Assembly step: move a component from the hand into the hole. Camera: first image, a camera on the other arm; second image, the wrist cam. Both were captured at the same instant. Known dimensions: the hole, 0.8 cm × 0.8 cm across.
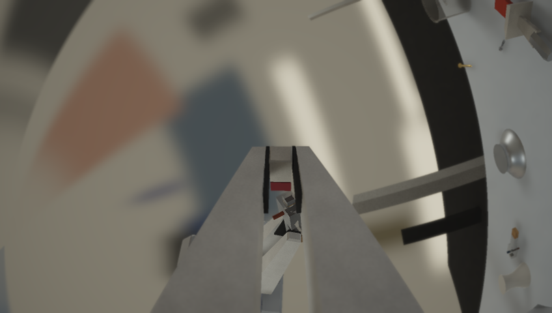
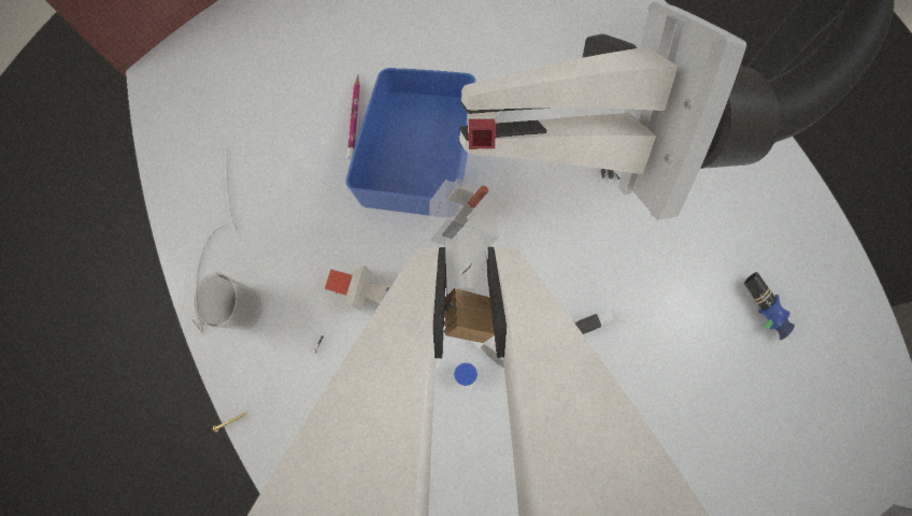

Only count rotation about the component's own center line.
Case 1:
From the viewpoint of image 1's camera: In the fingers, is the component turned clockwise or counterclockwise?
counterclockwise

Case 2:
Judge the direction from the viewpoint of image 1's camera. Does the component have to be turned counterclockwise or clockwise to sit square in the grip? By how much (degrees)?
31 deg clockwise
